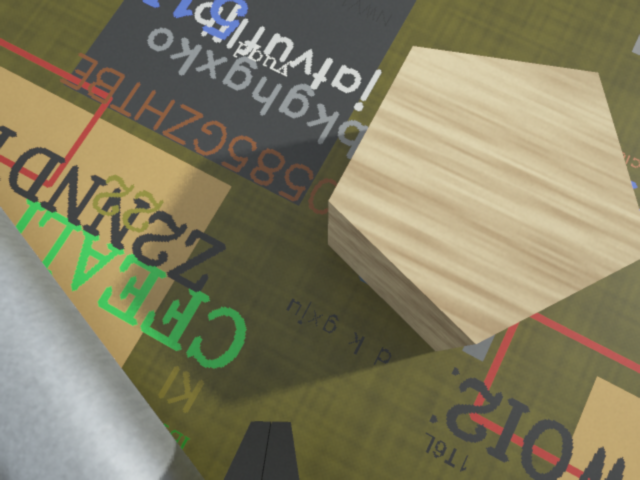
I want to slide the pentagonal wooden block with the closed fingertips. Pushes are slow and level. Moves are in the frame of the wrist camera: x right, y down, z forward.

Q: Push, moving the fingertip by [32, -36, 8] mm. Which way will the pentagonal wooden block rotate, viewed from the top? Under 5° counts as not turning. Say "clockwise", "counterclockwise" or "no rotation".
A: no rotation
